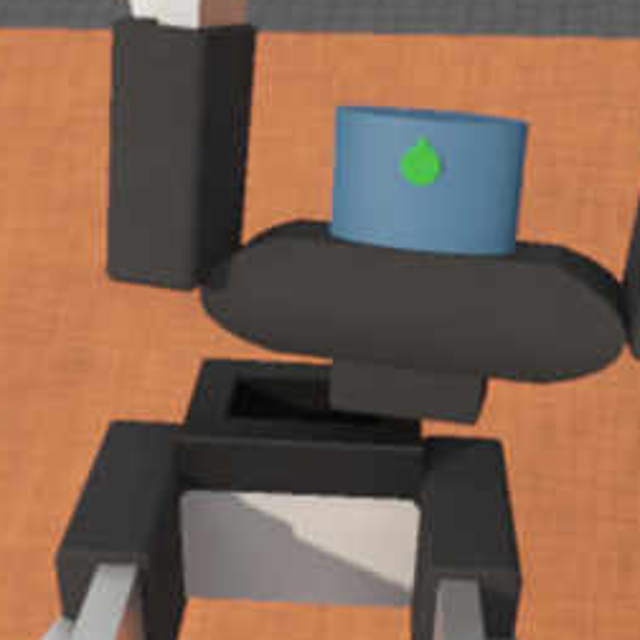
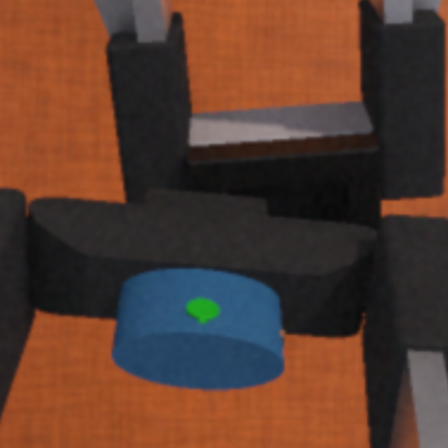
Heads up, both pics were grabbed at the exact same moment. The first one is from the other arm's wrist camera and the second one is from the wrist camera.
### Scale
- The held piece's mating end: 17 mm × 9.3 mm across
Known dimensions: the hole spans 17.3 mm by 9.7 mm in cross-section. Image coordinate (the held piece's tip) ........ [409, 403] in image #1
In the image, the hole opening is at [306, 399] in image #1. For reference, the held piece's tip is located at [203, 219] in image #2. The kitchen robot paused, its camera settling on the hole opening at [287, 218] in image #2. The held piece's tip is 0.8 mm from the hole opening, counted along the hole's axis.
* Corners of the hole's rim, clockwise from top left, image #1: [237, 376], [381, 383], [380, 424], [227, 416]
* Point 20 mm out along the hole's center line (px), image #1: [309, 237]
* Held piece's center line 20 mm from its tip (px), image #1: [422, 232]
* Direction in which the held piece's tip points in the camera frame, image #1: [-0.05, 0.90, 0.42]
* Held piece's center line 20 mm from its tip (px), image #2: [200, 300]
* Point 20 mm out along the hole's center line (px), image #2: [295, 281]
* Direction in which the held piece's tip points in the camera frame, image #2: [-0.02, -0.55, 0.84]
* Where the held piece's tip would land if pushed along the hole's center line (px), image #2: [203, 217]
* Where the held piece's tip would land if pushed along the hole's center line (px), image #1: [409, 409]
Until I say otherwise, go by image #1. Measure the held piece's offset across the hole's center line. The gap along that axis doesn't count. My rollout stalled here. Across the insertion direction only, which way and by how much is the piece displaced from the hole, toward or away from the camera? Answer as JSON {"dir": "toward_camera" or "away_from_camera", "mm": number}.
{"dir": "toward_camera", "mm": 1.3}
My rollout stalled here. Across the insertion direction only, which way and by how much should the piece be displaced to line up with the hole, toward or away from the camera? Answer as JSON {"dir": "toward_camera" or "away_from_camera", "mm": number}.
{"dir": "away_from_camera", "mm": 1.3}
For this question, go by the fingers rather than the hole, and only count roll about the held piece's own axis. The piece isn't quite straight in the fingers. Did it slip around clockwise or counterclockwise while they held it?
It slipped around clockwise, 3.7 degrees.
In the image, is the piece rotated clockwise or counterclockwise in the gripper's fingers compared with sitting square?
clockwise
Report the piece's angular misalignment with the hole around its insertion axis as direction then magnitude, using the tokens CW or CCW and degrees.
CW 10.8
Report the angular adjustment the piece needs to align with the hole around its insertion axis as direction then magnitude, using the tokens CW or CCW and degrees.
CCW 10.8
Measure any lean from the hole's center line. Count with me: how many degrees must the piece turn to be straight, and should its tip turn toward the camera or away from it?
7.6 degrees, away from the camera.
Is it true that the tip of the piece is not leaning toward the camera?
No
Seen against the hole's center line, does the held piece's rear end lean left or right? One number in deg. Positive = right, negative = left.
+0.4
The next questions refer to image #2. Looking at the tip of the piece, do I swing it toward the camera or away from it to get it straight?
Away
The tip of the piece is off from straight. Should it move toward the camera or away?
away
